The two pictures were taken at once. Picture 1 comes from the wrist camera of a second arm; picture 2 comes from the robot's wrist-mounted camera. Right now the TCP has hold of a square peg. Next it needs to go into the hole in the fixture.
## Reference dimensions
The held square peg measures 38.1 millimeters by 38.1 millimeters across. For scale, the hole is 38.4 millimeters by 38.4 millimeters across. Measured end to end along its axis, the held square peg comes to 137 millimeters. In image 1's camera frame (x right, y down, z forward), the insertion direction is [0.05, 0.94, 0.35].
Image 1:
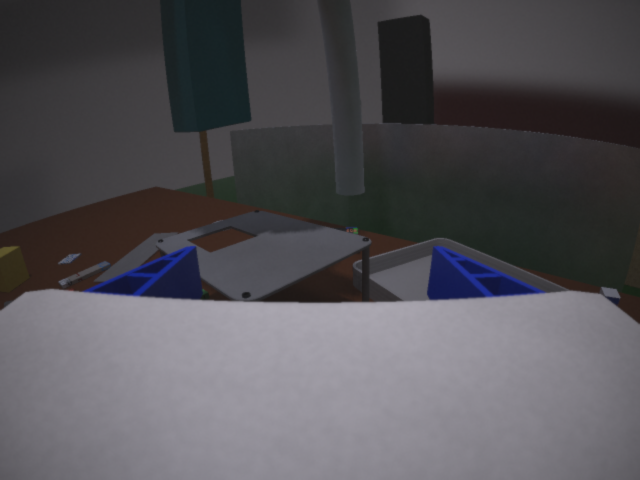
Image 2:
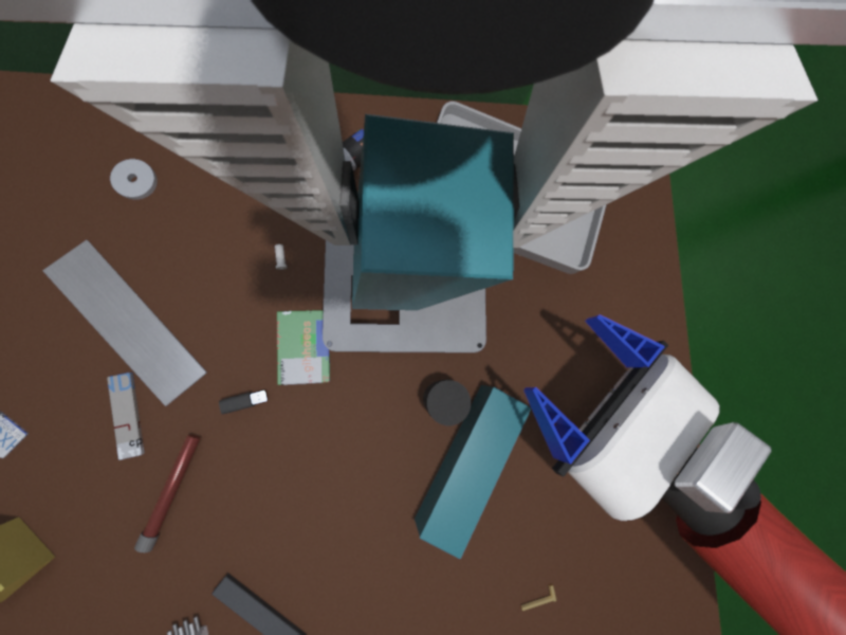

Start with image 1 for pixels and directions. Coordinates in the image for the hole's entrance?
(221, 237)
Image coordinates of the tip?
(211, 126)
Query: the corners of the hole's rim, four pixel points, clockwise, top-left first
(186, 239), (230, 225), (258, 235), (210, 252)
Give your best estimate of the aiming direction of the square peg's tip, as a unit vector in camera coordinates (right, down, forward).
[0.07, 0.90, 0.44]
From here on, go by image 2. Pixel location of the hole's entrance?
(375, 300)
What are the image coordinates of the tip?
(385, 277)
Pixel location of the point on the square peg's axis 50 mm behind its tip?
(396, 262)
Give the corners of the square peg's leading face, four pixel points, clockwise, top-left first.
(354, 244), (416, 248), (415, 309), (353, 307)
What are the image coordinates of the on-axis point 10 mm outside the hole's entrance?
(375, 298)
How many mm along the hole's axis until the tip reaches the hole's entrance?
77 mm
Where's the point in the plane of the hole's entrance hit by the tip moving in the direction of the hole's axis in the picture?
(381, 299)
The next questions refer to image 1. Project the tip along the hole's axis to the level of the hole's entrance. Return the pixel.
(225, 238)
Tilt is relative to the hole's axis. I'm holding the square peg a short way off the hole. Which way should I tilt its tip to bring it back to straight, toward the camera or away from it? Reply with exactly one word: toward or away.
toward
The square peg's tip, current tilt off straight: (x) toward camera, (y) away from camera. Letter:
y
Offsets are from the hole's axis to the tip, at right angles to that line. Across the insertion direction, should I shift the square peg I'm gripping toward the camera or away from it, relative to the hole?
I should shift it away from the camera.
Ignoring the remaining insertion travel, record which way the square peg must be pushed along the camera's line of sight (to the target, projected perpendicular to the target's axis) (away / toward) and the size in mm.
Away, 3 mm
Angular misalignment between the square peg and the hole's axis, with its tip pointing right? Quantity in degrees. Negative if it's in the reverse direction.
2
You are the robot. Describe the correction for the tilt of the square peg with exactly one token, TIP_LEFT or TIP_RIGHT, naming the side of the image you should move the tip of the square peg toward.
TIP_LEFT
